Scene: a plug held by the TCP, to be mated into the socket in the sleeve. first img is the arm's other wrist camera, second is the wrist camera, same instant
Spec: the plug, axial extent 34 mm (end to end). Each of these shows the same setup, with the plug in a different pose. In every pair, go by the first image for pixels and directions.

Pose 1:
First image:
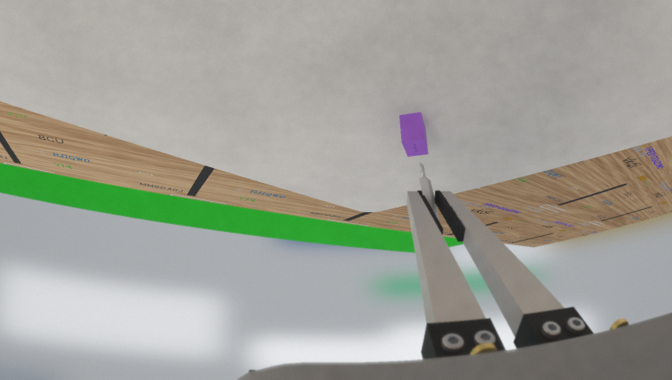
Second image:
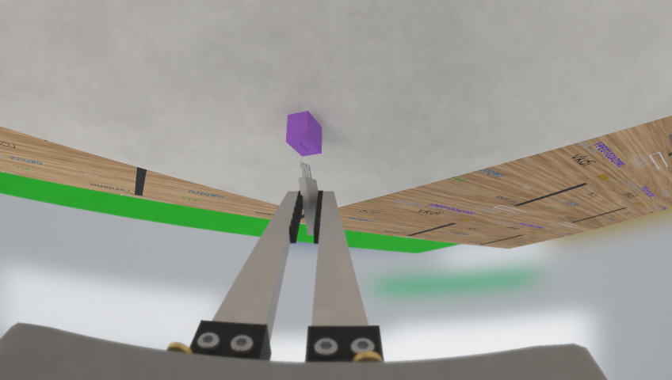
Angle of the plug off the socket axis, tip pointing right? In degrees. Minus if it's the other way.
-9
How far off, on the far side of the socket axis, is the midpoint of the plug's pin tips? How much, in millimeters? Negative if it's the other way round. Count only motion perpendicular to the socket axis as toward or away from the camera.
-4.4
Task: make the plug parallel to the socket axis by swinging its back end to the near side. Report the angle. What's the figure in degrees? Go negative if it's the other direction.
9
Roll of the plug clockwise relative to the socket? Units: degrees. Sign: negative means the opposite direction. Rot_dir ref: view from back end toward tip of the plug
-6
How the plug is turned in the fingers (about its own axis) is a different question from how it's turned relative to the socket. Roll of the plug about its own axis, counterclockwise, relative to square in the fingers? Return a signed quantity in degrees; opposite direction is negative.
25
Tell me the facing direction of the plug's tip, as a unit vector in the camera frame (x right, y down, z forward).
[-0.18, -0.96, 0.21]

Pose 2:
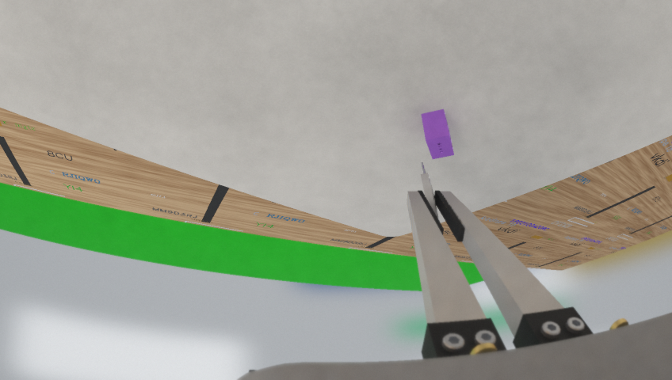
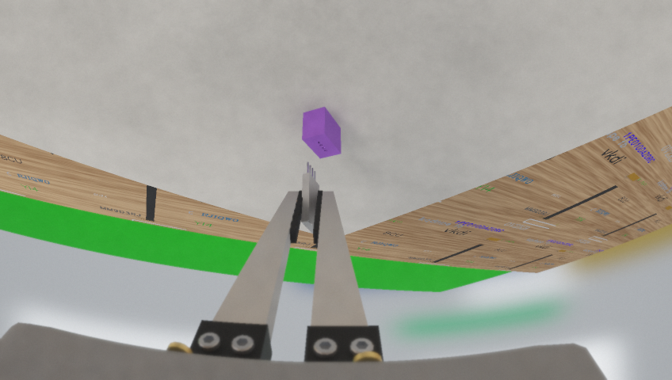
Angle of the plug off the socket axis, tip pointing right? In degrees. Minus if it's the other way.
-4
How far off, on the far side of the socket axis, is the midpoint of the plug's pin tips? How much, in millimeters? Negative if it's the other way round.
11.5
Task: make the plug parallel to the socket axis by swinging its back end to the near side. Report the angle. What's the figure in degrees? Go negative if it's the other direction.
-10
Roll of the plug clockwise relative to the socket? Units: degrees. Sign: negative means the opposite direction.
1
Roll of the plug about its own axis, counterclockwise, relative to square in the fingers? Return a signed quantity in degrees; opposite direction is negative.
22
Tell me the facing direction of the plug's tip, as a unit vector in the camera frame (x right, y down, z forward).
[-0.03, -0.81, 0.59]
